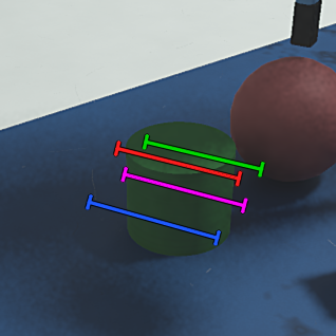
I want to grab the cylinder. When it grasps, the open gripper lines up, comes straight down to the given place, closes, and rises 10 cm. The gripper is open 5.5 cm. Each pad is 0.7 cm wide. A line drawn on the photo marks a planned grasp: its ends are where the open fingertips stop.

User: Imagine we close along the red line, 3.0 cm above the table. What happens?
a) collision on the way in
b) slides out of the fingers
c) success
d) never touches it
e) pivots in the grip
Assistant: c
